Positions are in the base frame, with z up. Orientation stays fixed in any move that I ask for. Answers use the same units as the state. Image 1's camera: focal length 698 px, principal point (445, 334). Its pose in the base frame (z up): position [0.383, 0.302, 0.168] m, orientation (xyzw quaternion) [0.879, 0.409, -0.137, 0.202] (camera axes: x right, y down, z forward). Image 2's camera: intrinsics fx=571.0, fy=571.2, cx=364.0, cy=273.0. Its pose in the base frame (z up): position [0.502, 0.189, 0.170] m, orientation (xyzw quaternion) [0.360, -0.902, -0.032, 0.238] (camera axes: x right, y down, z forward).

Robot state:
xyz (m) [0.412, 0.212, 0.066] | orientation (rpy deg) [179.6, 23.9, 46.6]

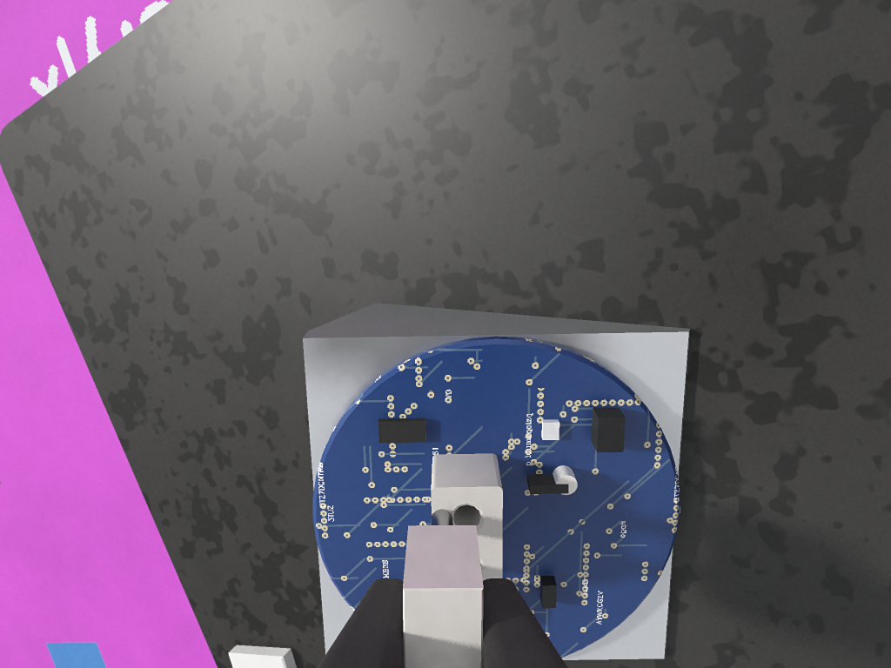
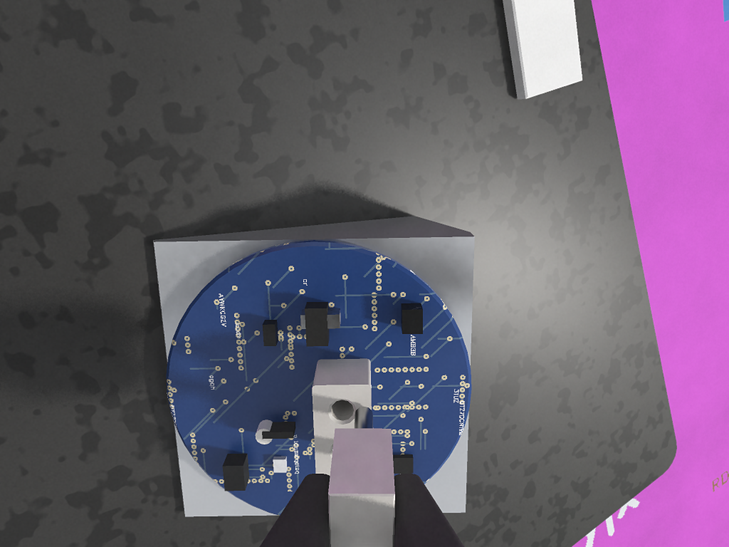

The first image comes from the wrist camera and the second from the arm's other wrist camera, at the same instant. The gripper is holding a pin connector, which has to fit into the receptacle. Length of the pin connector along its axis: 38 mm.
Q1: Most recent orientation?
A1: [179.6, 23.9, 46.6]
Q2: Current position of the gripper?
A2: [0.412, 0.212, 0.066]
